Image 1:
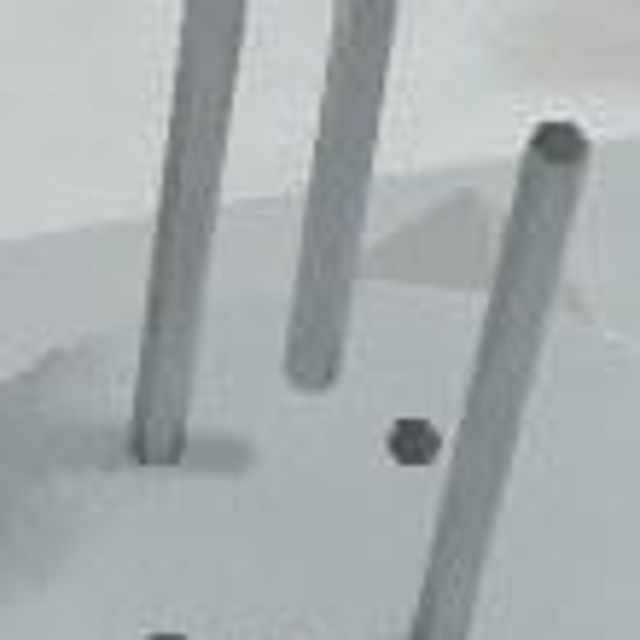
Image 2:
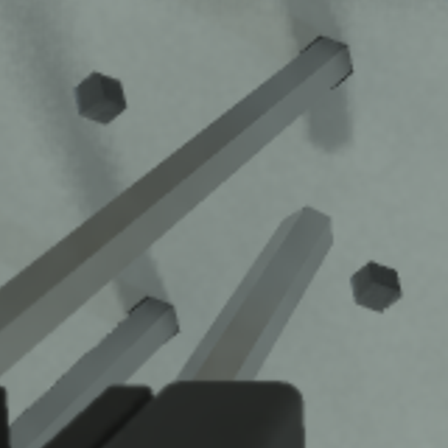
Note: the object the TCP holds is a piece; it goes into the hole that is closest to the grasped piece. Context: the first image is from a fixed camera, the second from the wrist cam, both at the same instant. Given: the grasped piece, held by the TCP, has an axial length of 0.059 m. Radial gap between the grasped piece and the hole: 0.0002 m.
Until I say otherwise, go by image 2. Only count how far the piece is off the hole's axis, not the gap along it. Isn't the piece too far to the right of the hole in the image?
No

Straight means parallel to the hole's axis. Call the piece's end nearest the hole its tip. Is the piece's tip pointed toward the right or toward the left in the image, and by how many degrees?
Toward the left, 7°

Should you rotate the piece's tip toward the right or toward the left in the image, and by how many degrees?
Toward the right, 7°

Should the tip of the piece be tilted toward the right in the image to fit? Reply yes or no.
yes

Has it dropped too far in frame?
No

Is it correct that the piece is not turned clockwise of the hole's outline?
No
